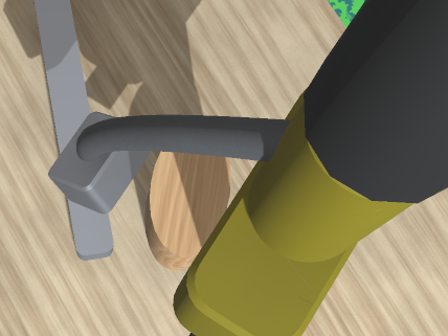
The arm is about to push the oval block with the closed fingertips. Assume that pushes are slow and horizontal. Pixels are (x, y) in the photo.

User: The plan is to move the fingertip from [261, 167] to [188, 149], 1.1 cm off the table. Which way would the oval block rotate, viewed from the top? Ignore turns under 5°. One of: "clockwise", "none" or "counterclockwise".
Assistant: counterclockwise

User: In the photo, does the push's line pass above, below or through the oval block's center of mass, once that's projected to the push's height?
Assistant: Above it

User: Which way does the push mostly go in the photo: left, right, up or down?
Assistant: left
